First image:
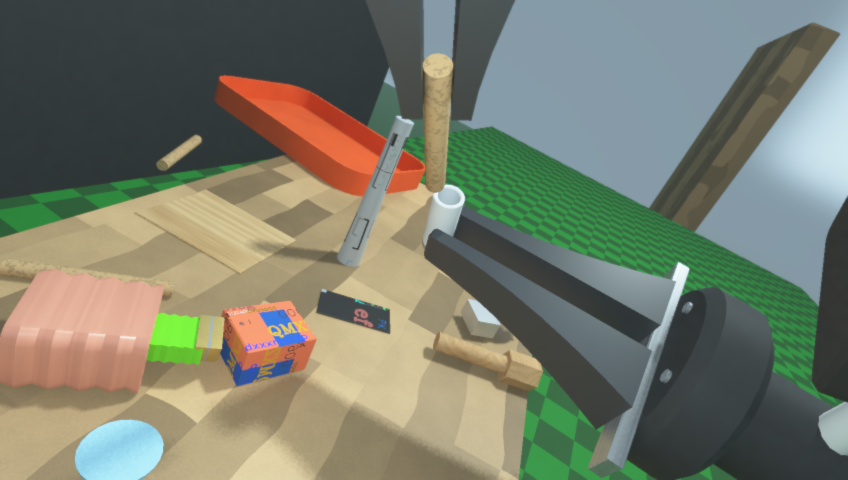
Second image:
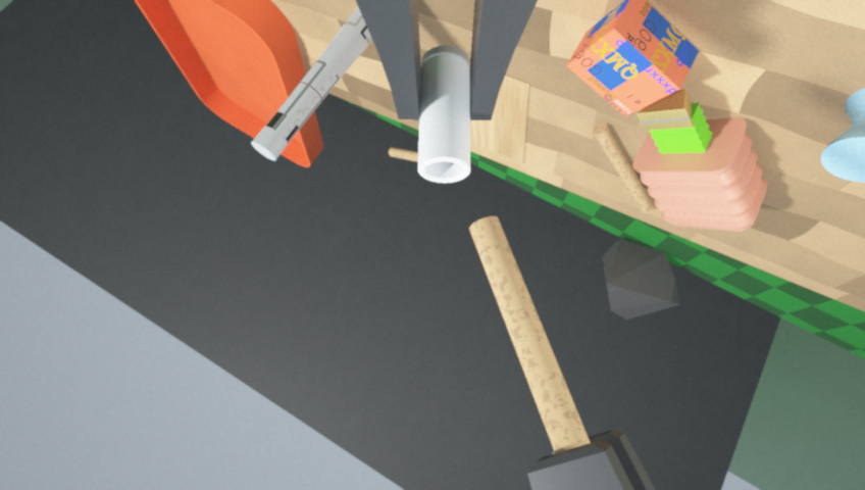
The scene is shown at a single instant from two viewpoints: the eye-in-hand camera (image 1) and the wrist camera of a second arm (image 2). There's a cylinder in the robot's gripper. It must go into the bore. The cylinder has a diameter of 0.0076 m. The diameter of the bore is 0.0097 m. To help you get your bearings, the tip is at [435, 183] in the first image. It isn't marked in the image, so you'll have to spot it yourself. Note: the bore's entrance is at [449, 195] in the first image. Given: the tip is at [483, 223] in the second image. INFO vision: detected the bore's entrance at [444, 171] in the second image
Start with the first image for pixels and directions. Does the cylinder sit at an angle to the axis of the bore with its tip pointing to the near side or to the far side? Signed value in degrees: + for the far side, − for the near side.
19
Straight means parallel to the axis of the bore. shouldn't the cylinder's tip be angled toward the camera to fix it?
yes
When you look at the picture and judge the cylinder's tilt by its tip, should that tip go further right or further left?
The tip should go further left.
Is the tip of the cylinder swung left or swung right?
It's swung right.
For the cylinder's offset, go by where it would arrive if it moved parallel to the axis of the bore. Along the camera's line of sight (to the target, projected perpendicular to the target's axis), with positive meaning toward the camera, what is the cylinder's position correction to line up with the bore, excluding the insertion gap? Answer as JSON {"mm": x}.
{"mm": -8}
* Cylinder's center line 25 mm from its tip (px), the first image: [435, 149]
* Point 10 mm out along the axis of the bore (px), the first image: [453, 178]
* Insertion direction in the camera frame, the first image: [-0.15, 0.61, 0.78]
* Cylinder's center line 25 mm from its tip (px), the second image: [521, 318]
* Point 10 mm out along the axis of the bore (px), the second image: [443, 208]
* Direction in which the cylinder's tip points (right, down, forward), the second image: [-0.31, -0.88, 0.36]
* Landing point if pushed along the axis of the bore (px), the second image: [482, 177]
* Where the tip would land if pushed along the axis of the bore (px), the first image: [429, 206]
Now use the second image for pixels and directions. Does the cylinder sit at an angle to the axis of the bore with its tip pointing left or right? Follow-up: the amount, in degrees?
19 degrees left
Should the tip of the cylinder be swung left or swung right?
It should be swung right.
